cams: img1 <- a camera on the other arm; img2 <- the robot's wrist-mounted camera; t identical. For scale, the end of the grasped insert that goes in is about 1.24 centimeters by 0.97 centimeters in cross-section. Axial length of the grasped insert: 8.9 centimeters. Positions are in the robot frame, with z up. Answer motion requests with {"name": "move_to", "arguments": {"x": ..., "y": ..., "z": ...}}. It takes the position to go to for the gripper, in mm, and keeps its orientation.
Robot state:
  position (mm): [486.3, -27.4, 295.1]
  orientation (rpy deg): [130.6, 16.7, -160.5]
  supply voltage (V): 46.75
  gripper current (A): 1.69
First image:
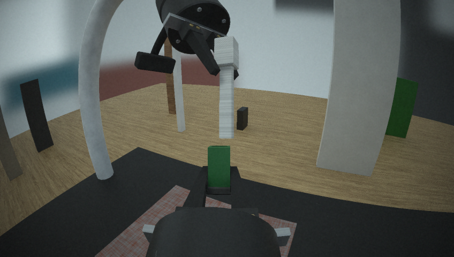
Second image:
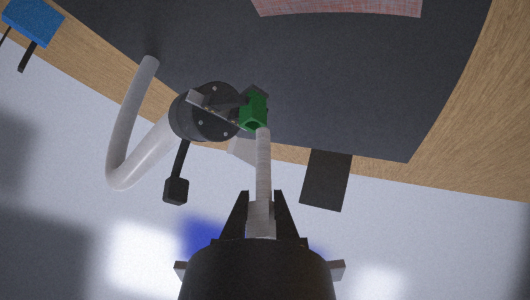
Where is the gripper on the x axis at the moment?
486.3
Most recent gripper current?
1.69 A
